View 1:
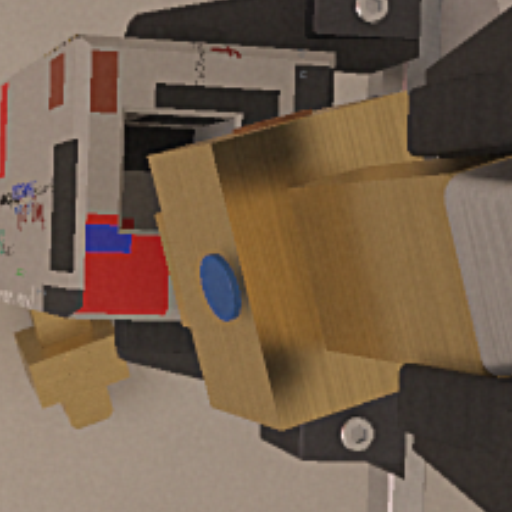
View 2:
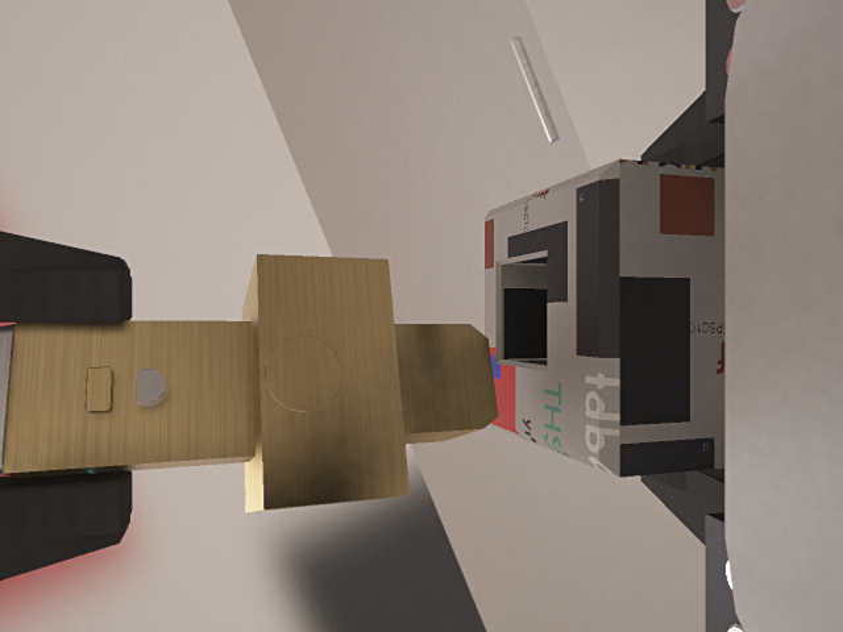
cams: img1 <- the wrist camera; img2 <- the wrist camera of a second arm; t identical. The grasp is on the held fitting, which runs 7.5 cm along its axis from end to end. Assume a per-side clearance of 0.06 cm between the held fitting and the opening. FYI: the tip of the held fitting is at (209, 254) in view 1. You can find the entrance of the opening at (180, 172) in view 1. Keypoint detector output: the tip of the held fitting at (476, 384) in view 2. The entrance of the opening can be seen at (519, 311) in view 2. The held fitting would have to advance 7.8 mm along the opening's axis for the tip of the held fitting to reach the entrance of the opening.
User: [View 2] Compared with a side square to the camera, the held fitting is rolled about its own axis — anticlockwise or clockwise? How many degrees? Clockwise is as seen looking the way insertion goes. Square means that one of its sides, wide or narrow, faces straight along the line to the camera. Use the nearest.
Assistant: 10° anticlockwise
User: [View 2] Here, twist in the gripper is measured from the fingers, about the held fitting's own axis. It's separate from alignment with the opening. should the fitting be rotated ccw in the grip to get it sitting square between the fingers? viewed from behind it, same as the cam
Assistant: no
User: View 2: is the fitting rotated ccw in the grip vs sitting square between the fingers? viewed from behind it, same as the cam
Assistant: yes
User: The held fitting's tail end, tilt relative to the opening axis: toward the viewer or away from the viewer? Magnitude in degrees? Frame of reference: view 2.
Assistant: 3° toward
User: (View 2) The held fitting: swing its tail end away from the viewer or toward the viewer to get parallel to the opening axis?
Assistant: away
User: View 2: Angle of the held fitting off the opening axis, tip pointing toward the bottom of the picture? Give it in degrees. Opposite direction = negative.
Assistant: 0
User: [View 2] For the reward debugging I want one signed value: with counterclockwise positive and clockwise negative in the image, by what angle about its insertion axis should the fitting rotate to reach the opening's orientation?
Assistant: -17°
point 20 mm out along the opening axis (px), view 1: (239, 163)
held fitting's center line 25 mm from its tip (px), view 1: (305, 257)
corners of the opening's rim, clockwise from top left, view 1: (126, 111), (237, 117), (233, 233), (122, 229)
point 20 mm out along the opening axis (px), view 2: (396, 311)
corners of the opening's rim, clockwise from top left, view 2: (497, 264), (544, 255), (544, 366), (497, 359)
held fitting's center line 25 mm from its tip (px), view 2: (312, 390)
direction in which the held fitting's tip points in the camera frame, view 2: [0.94, 0.00, 0.35]
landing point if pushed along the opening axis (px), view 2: (523, 383)
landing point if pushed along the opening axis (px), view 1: (187, 253)
